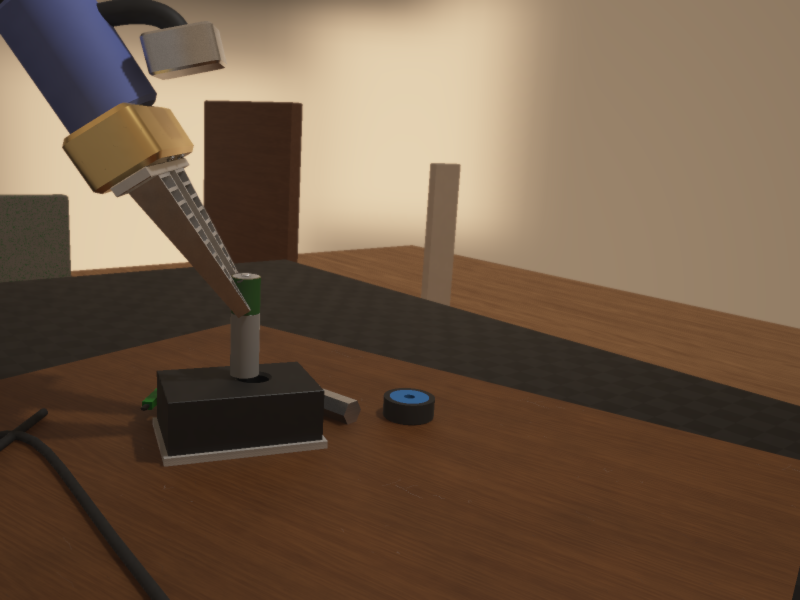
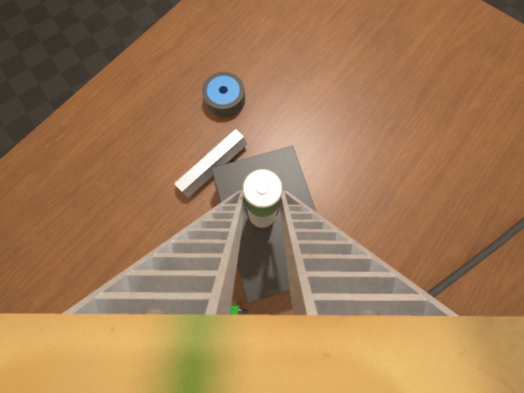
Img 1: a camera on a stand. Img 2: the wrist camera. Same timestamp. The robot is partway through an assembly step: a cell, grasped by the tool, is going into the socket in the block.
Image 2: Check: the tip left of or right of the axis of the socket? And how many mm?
0 mm

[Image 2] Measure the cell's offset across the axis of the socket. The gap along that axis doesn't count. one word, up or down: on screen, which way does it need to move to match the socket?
up

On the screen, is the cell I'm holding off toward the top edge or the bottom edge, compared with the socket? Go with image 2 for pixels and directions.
bottom
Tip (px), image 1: [244, 374]
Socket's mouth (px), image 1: [253, 377]
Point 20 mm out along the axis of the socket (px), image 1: [254, 347]
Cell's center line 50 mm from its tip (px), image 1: [245, 299]
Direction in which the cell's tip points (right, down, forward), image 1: [-0.06, 0.97, 0.22]
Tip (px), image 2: [262, 214]
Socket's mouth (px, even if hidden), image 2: [262, 206]
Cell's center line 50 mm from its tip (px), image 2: [262, 195]
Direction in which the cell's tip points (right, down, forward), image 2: [-0.01, 0.25, 0.97]
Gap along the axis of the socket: 2 mm
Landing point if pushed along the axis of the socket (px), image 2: [262, 214]
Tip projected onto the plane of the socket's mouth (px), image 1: [244, 376]
